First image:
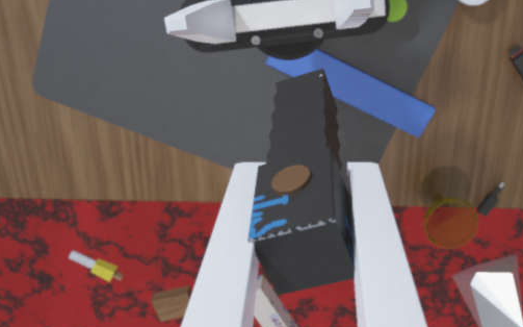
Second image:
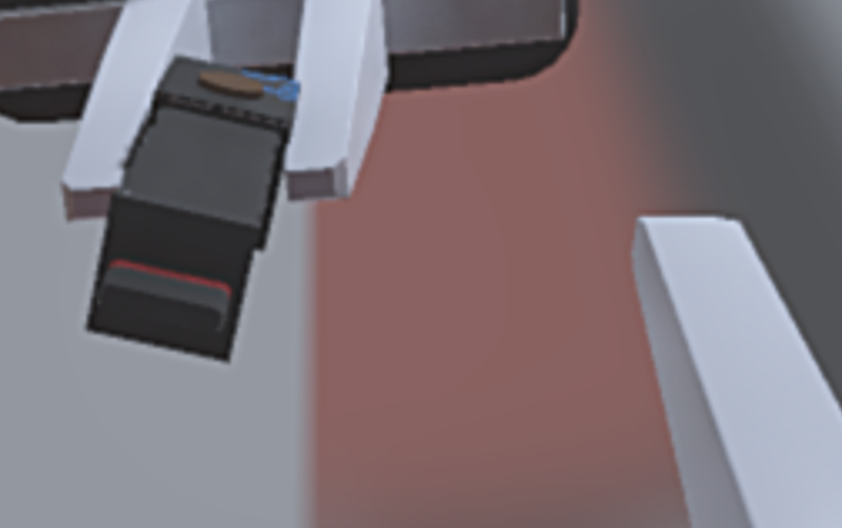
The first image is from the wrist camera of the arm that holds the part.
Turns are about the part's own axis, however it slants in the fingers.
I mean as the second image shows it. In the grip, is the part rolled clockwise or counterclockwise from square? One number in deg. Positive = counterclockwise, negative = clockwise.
-18
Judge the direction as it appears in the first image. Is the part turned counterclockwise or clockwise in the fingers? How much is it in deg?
Counterclockwise, 18°
